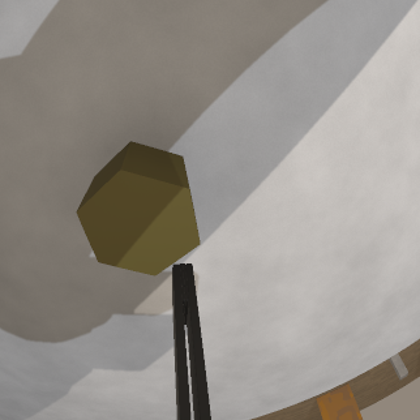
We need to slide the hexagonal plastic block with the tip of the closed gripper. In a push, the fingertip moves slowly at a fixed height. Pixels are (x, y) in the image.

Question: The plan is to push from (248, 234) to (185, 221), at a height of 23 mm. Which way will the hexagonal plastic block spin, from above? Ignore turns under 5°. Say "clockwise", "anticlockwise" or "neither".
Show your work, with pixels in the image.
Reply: In the image, it goes mostly left.
The center of mass is at (142, 206). Projected to the push's height, it's at (141, 212).
The push's line passes through the center of mass.
Pushing left, through the center of mass, slides it with almost no turn.
Answer: neither
